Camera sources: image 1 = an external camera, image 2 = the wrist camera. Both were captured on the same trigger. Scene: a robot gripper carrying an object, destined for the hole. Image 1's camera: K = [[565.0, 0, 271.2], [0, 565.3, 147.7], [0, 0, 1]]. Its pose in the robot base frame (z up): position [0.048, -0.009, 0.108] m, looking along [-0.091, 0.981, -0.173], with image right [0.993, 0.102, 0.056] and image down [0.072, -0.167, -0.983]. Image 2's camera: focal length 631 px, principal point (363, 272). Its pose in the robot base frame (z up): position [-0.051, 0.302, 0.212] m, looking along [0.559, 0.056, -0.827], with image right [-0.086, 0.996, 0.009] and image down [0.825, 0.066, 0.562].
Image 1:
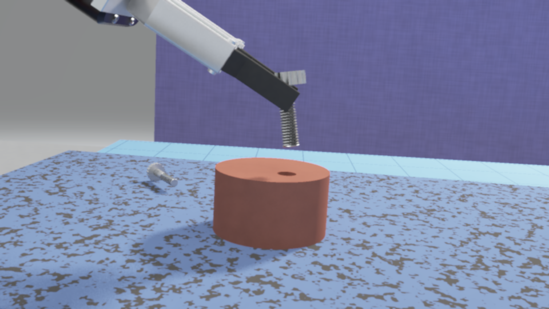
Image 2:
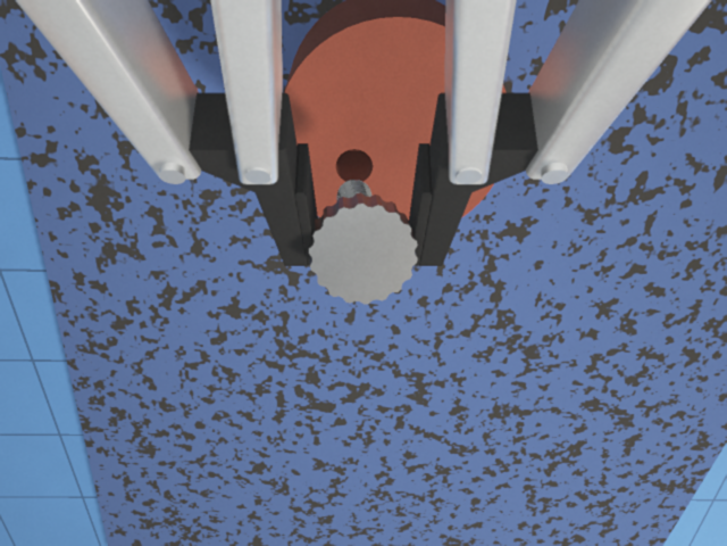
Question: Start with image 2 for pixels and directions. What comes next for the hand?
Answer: Tilt the object's back end 3.0 deg left and 9.1 deg farther from the camera, pivoting on its tip. Shift the object 1.5 mm closer to the camera. Then push it straight in.
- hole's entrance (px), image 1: (286, 173)
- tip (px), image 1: (291, 146)
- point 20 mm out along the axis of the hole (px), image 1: (288, 139)
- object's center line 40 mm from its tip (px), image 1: (284, 75)
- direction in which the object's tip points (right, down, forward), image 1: [0.10, 0.99, 0.12]
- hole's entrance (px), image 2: (354, 166)
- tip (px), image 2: (354, 196)
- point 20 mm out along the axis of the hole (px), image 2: (354, 197)
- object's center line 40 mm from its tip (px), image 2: (363, 252)
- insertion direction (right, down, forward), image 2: [-0.01, -0.56, 0.83]
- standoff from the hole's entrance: 16.2 mm
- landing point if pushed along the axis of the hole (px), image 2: (354, 171)
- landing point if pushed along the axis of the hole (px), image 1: (289, 173)
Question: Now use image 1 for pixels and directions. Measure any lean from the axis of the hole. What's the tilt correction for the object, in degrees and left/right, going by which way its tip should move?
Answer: 9.2° left
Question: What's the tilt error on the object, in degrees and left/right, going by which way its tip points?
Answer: 9.2° right
